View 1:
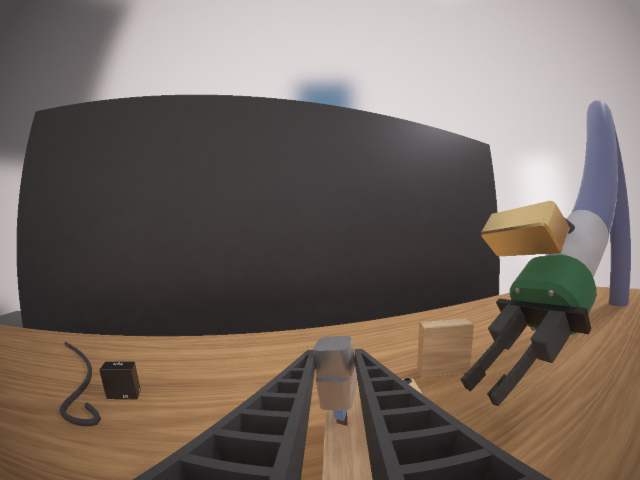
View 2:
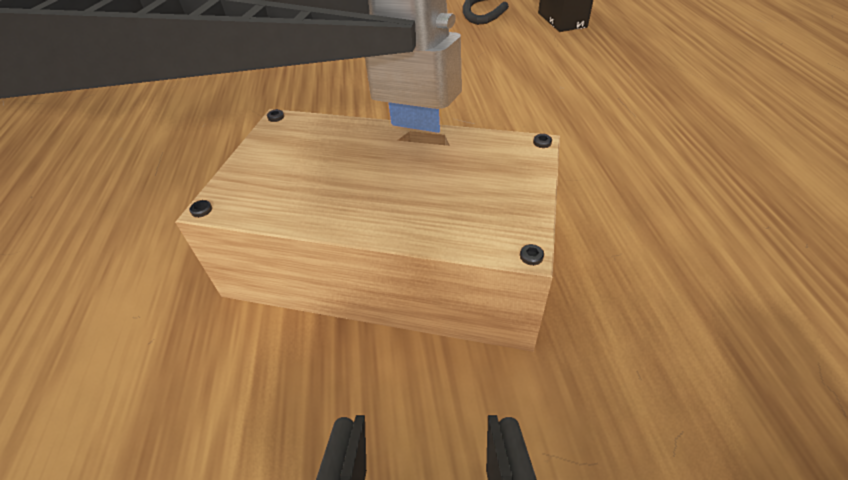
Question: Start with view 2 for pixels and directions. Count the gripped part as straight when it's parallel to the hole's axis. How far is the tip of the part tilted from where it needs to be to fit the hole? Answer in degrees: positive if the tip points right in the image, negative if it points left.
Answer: +1.5°
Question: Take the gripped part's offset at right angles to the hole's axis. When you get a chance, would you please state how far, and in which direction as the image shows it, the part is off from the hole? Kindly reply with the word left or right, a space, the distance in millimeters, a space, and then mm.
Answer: left 1.7 mm
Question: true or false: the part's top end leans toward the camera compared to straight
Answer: false
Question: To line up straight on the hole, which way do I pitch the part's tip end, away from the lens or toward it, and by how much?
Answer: Away from the lens, 6.2°
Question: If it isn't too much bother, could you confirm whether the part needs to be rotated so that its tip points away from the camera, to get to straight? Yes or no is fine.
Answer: Yes
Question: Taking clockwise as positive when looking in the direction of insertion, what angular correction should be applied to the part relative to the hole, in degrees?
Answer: -11.9°
